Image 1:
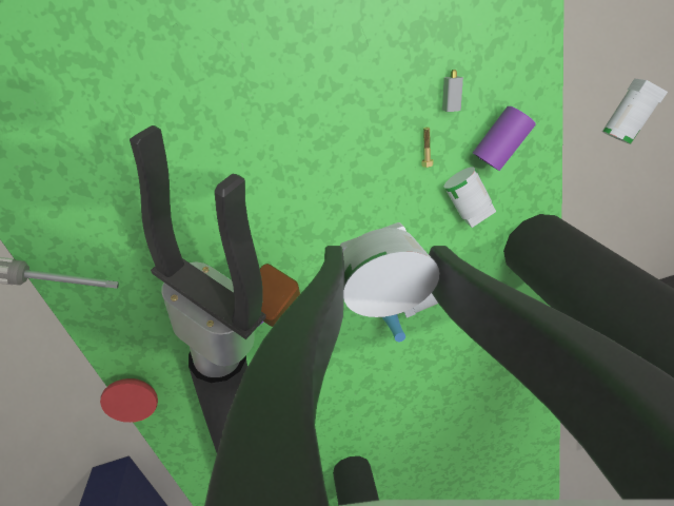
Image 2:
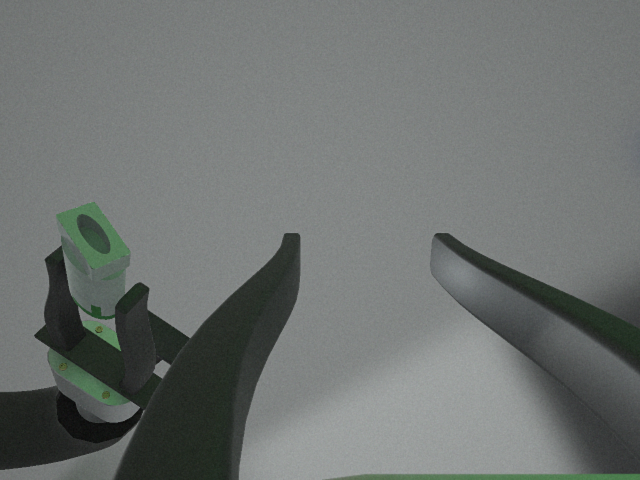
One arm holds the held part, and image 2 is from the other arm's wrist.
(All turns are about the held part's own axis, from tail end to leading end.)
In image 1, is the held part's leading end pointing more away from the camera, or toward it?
away
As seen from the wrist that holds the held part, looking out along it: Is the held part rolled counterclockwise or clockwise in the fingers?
counterclockwise
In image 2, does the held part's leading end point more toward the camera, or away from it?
toward
